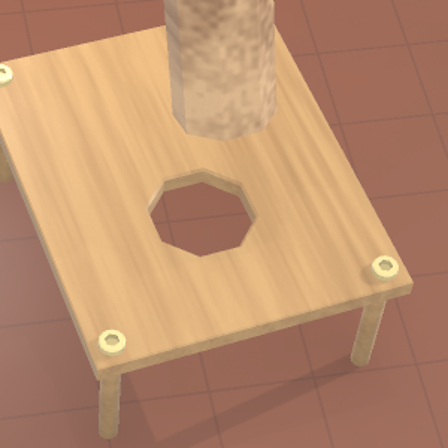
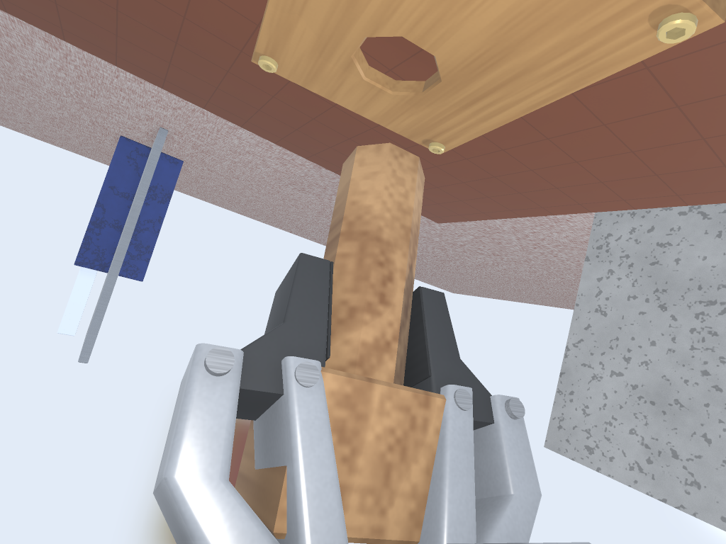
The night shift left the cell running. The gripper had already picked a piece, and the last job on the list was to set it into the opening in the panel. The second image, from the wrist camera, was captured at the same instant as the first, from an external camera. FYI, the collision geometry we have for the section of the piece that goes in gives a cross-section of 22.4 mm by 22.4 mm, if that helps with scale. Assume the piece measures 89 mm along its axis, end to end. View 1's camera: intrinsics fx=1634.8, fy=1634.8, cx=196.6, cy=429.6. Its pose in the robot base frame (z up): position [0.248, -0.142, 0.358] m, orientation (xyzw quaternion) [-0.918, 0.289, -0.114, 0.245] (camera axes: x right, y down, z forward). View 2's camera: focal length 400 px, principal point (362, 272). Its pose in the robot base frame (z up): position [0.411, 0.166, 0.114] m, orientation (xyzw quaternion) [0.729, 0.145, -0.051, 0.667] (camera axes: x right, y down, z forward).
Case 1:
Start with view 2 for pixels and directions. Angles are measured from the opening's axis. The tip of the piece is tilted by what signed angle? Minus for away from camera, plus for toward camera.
-17°

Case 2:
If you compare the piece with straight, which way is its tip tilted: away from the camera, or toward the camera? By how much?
Away from the camera, 17 degrees
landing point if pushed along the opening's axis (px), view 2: (411, 71)
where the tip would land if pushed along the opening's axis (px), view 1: (214, 200)
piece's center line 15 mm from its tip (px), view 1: (221, 55)
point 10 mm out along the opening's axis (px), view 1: (204, 185)
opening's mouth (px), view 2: (396, 68)
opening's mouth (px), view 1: (201, 211)
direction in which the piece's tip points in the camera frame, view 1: [0.06, 0.74, 0.67]
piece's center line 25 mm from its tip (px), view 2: (372, 246)
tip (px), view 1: (224, 112)
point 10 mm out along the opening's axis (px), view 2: (387, 99)

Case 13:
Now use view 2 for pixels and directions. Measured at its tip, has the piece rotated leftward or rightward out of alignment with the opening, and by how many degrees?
Leftward, 5°

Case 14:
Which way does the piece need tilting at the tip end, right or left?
Right
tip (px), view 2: (384, 171)
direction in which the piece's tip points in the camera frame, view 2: [0.15, -0.91, 0.39]
